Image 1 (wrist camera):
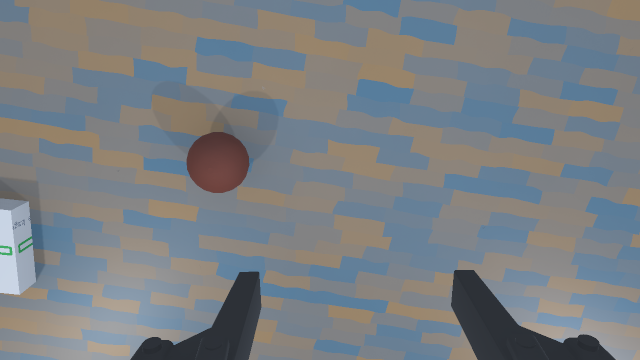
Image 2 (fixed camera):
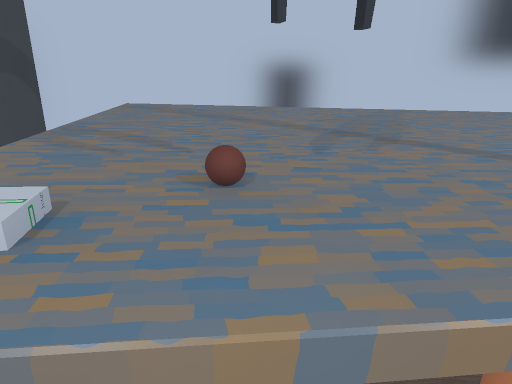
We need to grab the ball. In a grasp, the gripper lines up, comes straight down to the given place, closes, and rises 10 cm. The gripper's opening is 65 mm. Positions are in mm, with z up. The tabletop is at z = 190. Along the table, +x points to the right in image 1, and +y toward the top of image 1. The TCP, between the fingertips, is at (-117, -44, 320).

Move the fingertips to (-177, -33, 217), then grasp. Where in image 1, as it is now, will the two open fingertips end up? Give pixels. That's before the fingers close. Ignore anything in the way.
(179, 173) and (294, 171)

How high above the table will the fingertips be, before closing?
27 mm

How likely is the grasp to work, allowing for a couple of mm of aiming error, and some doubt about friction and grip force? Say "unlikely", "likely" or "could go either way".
could go either way

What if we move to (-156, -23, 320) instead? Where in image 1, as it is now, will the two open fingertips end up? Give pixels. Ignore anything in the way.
(138, 232) and (338, 230)

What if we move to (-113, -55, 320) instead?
(272, 318) and (460, 316)

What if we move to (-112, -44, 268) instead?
(286, 228) and (429, 226)

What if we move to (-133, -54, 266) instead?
(244, 245) and (383, 244)

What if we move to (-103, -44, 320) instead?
(302, 290) and (494, 289)

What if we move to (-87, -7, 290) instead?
(344, 160) and (515, 158)

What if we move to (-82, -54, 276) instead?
(353, 256) and (500, 255)
